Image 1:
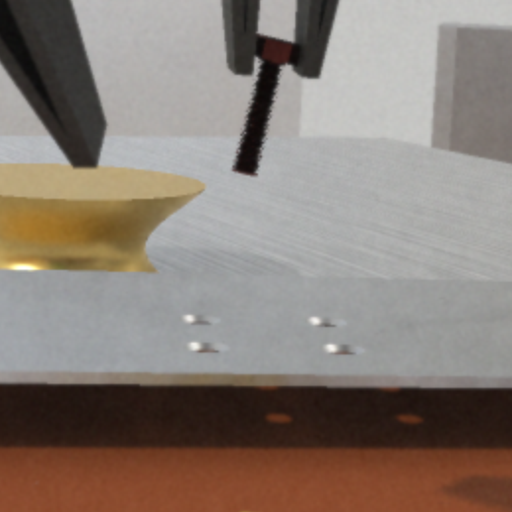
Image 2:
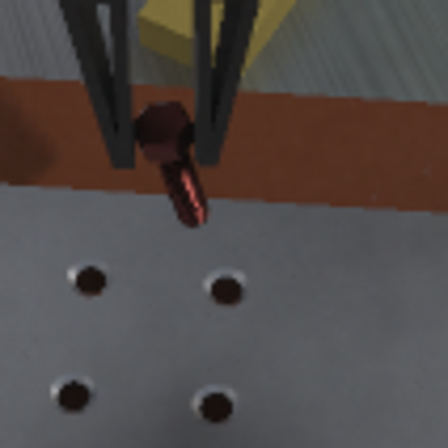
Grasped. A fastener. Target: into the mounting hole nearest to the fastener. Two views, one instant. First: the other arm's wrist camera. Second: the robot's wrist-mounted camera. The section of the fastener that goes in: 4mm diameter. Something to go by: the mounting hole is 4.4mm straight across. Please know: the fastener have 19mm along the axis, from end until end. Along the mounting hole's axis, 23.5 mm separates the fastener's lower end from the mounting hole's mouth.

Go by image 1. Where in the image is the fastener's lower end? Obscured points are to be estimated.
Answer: (244, 173)
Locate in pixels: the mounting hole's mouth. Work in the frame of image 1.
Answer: (206, 347)
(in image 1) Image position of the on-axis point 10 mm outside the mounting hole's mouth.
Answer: (210, 274)
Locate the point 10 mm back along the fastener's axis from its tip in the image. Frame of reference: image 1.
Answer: (261, 103)
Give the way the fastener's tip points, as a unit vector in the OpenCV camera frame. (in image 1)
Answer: [-0.24, 0.97, 0.02]
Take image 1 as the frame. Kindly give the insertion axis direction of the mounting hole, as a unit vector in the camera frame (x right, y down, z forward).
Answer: [-0.06, 0.99, 0.08]
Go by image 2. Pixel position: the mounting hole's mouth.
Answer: (226, 287)
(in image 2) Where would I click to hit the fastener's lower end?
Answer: (193, 214)
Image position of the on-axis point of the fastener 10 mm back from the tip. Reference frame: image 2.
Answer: (177, 168)
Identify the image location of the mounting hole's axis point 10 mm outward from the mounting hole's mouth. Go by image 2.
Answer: (228, 248)
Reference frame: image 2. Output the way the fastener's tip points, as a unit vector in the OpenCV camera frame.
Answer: [0.27, 0.57, 0.78]
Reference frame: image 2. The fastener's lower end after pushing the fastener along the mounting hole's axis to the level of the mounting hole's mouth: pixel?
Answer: (193, 309)
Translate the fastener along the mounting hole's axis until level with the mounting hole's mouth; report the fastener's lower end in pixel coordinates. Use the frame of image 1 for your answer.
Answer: (235, 341)
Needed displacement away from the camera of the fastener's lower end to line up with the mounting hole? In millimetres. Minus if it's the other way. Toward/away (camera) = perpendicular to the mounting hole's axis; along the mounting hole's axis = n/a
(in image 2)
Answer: +3.6
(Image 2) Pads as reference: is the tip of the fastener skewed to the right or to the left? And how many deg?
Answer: 11° right
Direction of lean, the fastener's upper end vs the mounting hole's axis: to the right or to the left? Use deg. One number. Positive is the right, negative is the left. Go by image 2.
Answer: -11
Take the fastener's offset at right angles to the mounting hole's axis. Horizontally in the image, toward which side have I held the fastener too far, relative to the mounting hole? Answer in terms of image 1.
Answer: The right.
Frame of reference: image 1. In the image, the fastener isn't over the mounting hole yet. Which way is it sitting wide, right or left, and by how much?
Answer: Right, 3.9 mm
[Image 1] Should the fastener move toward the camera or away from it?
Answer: toward
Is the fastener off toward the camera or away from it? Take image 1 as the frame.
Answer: away
